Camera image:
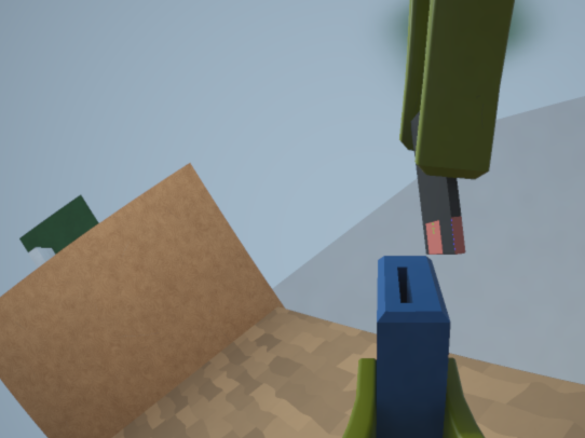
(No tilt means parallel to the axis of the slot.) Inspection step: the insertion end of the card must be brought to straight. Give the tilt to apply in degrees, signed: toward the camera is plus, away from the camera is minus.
-16°
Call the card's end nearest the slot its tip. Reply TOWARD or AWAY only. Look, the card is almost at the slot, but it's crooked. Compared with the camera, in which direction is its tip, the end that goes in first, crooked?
TOWARD
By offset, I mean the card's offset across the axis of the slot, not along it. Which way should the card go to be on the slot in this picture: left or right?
left
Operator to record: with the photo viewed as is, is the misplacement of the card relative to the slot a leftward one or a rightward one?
Rightward
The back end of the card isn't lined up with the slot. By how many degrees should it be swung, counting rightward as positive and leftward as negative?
+8°
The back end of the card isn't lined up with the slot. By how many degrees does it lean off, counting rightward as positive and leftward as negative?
-8°
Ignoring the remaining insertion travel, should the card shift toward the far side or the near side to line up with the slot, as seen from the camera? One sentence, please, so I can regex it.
It should shift toward the far side.
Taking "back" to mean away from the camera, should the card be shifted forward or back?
back
